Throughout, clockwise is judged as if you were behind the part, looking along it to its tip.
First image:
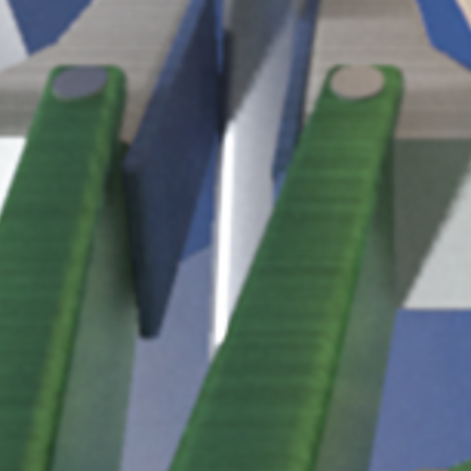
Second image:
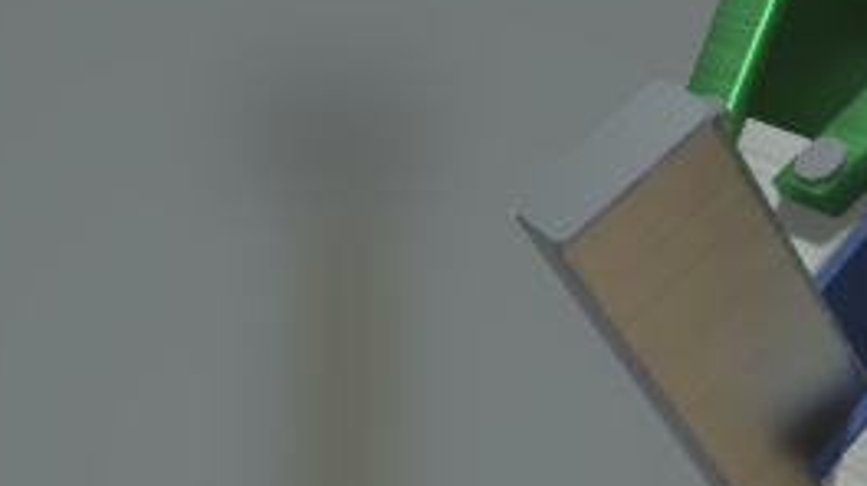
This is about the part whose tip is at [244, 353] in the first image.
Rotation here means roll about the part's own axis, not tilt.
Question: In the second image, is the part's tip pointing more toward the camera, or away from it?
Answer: Toward
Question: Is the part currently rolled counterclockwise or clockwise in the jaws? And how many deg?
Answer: Counterclockwise, 9°
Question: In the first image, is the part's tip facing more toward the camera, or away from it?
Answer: Away
